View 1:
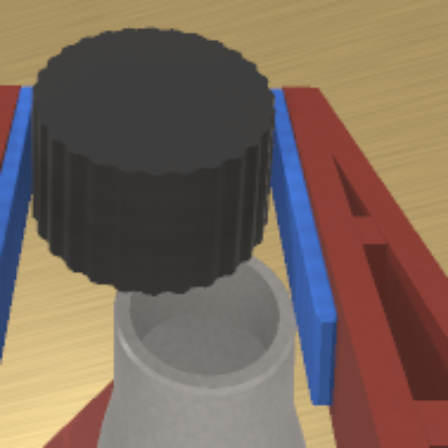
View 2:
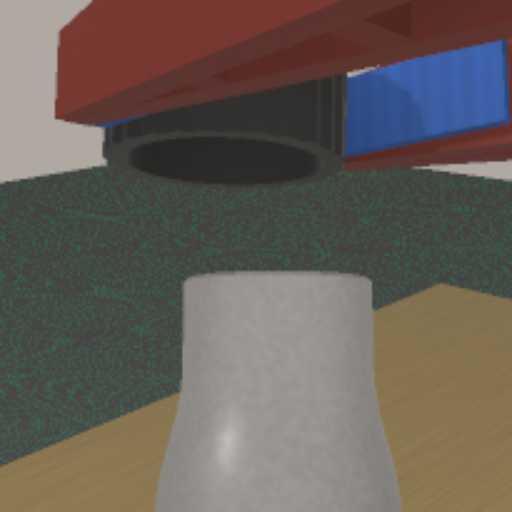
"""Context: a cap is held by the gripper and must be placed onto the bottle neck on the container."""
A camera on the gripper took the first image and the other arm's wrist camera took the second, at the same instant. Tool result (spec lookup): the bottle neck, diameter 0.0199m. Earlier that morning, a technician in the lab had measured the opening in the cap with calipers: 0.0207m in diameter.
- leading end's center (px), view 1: (149, 198)
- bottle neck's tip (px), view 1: (203, 307)
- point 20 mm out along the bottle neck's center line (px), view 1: (205, 147)
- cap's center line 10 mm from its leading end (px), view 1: (152, 117)
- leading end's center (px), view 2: (224, 163)
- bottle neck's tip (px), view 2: (278, 279)
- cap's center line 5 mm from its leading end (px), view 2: (226, 118)
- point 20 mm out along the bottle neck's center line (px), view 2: (278, 98)
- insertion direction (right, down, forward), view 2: [0.00, 0.98, -0.19]
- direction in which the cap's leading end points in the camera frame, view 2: [-0.02, 0.98, -0.22]
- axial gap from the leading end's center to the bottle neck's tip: 12.1 mm
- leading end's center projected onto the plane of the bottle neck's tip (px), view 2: (223, 277)
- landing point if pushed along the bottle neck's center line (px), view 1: (149, 291)
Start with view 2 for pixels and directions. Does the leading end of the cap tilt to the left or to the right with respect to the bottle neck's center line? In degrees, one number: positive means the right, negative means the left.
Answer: -1
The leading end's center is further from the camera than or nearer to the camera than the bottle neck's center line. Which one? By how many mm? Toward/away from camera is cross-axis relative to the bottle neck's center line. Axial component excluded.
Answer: nearer, 2.6 mm
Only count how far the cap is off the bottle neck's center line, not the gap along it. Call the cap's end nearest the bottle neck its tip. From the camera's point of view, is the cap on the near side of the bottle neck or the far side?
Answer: The near side.
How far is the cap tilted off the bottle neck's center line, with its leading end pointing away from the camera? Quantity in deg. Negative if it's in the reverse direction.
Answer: -2
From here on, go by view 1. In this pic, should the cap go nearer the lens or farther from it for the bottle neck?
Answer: Nearer
